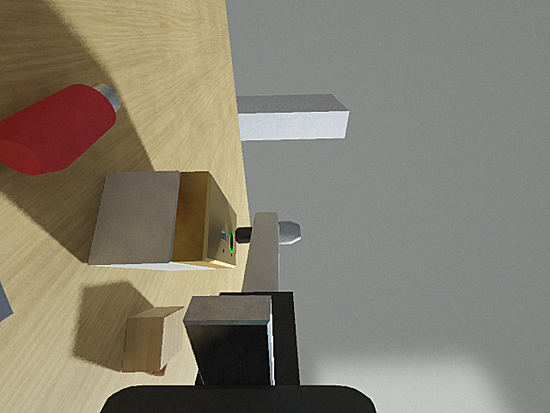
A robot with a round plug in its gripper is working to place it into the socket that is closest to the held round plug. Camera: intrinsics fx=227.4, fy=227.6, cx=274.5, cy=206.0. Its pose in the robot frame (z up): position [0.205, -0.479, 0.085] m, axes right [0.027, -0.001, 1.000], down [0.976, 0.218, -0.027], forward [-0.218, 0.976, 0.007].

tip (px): [235, 235]
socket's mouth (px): [231, 242]
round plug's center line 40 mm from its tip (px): [289, 232]
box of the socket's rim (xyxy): [230, 233, 233, 250]
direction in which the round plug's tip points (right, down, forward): [-1.00, 0.06, -0.03]
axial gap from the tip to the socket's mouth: 0.003 m
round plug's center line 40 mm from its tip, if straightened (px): [289, 234]
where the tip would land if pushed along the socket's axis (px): [232, 235]
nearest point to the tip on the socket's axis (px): [235, 242]

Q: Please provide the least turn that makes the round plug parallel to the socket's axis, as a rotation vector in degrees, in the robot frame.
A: [1, 2, 0]

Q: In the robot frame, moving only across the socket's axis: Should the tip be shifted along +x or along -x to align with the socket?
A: +x

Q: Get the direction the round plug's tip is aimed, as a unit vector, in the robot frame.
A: [0.04, -0.01, -1.00]

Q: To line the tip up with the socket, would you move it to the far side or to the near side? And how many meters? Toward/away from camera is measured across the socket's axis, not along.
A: Hard to tell from this view: probably between 0.005 m to the near side and 0.011 m to the far side. I'd look again from closer, or from another side.

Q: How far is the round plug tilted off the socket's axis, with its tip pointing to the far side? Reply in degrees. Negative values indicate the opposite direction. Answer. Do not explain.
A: -0.8
